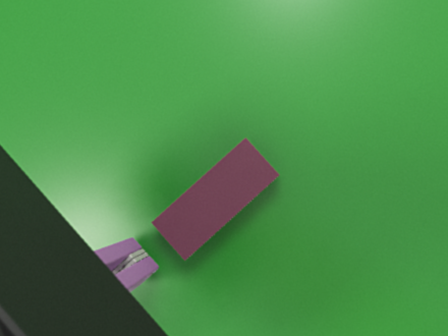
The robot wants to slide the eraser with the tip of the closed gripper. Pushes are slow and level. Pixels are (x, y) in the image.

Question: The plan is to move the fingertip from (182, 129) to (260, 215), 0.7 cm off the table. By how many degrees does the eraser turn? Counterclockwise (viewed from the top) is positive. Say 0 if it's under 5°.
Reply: -59
